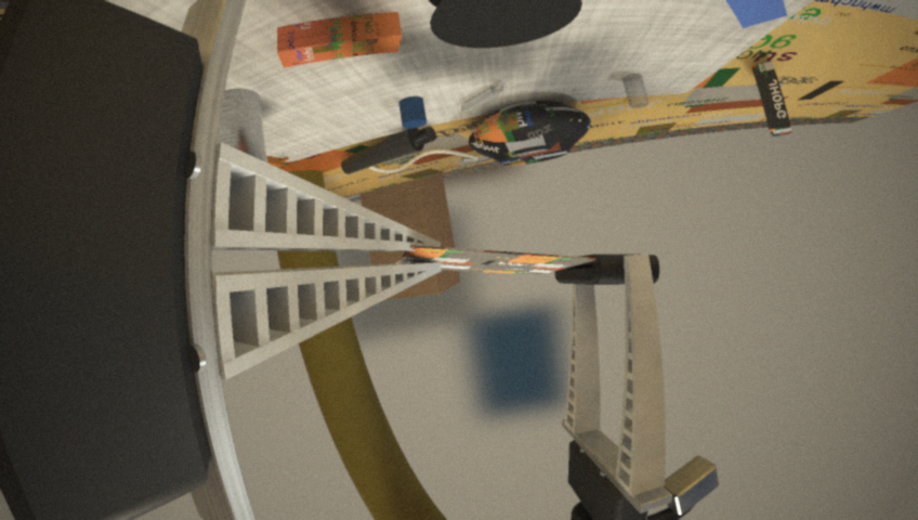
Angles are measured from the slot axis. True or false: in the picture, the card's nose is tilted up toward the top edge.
False
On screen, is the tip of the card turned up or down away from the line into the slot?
down
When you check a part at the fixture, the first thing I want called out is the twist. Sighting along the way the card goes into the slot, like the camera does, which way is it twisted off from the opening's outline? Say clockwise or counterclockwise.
counterclockwise
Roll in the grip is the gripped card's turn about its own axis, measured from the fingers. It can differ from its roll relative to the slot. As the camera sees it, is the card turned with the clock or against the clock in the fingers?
against
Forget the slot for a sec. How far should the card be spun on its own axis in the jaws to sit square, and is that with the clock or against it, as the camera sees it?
10 degrees with the clock
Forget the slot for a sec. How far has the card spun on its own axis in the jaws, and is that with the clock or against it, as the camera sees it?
10 degrees against the clock
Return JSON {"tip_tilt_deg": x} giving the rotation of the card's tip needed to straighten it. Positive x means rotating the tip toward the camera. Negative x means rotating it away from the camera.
{"tip_tilt_deg": 13}
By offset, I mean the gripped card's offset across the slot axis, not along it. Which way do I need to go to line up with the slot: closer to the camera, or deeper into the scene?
Deeper into the scene.
